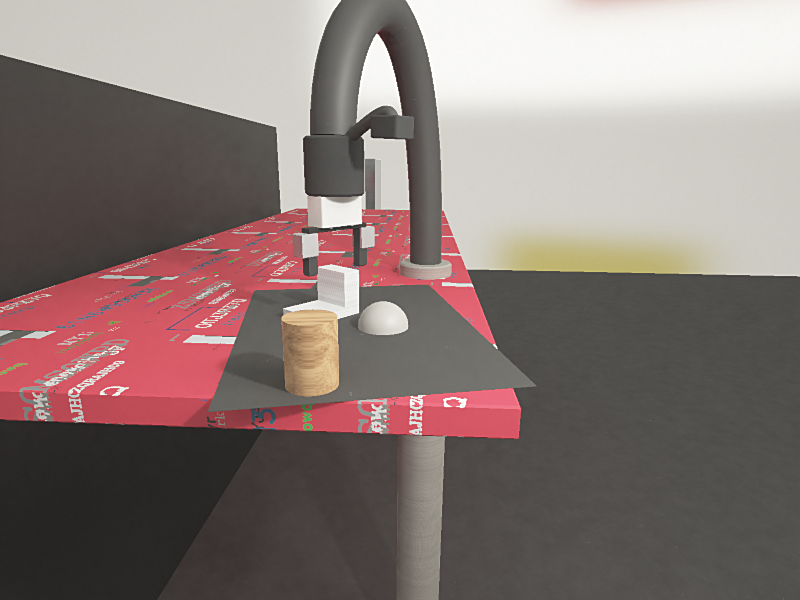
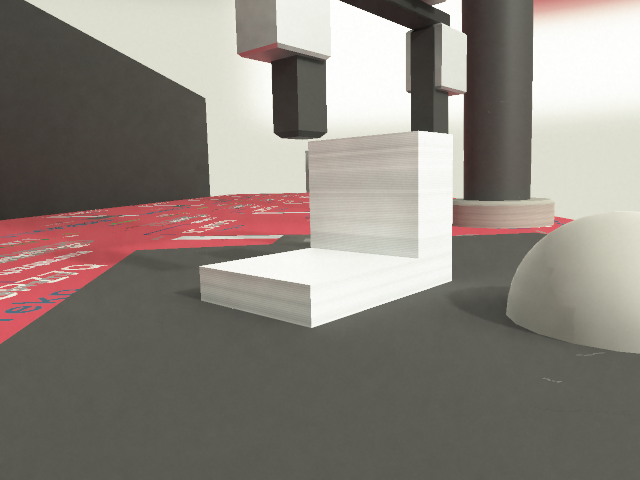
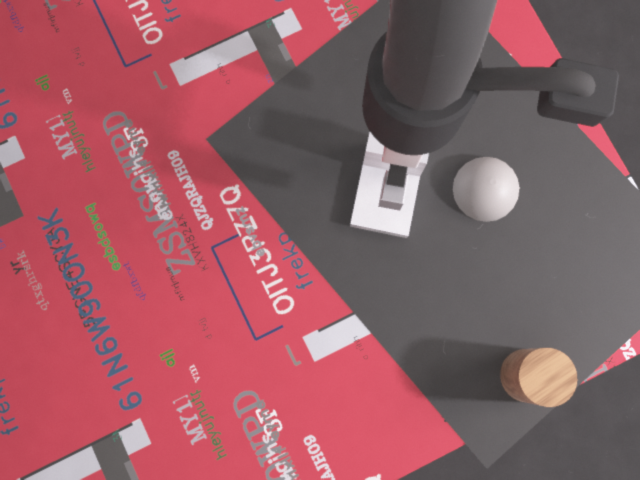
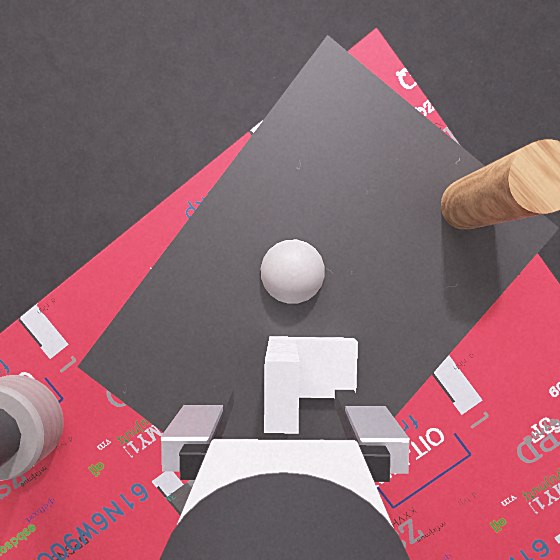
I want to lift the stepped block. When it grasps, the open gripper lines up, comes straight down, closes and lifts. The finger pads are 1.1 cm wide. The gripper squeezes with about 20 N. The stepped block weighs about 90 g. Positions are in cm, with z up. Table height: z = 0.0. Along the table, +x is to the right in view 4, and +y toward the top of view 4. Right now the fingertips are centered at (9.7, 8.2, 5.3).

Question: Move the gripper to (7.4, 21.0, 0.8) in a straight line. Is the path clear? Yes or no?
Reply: No
